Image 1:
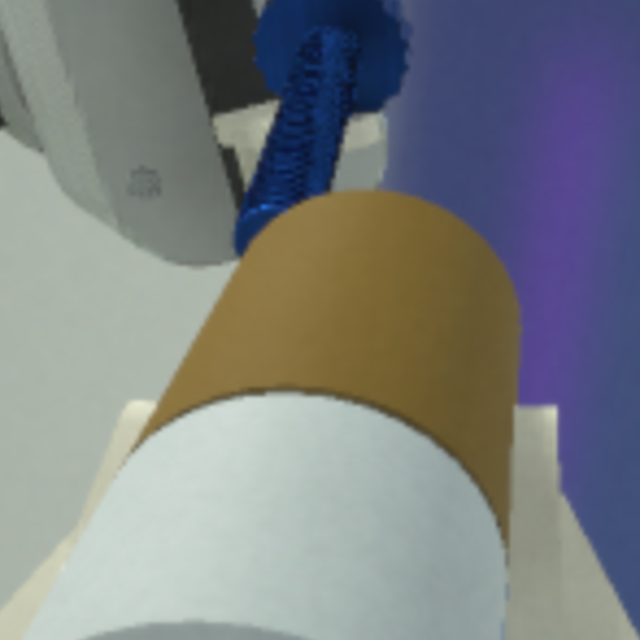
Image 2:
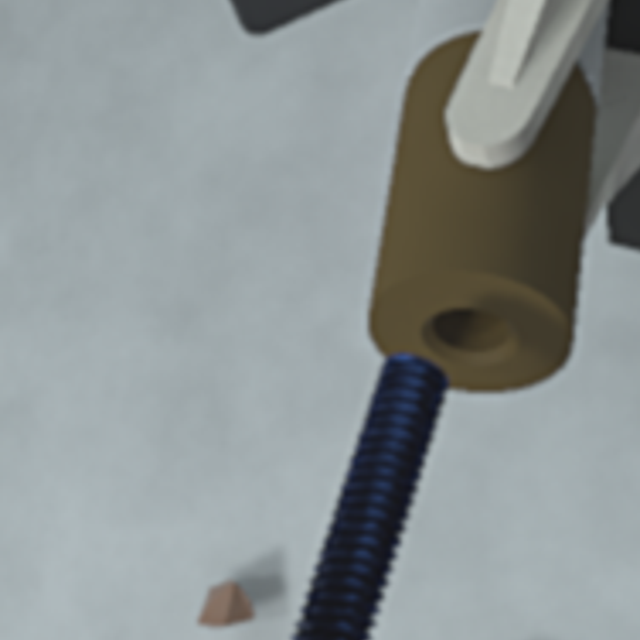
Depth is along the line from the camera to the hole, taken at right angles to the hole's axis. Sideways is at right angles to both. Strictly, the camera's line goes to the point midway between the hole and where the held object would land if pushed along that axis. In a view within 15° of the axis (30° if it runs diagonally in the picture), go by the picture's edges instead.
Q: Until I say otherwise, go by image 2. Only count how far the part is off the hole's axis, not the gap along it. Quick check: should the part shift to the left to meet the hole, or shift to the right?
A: It should shift to the right.
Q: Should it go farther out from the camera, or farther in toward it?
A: Farther out from the camera, 10 mm.
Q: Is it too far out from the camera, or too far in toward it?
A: Too far in toward the camera, 10 mm.
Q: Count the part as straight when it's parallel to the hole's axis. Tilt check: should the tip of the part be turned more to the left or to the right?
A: left
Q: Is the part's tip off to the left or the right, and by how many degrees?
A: The right, 8°
